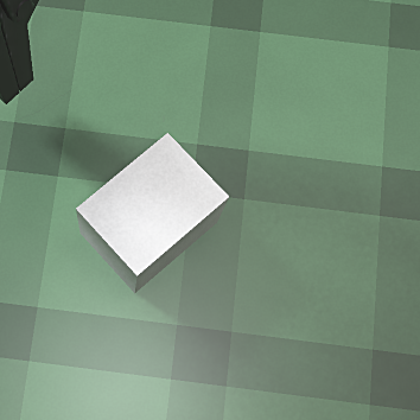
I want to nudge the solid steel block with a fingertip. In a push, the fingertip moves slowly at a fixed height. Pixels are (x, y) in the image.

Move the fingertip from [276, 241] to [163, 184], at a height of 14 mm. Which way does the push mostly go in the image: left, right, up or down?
left

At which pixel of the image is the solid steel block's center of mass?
[150, 216]

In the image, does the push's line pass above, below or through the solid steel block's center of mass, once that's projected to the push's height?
Above it

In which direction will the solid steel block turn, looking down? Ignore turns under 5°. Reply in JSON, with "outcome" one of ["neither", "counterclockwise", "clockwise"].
{"outcome": "counterclockwise"}
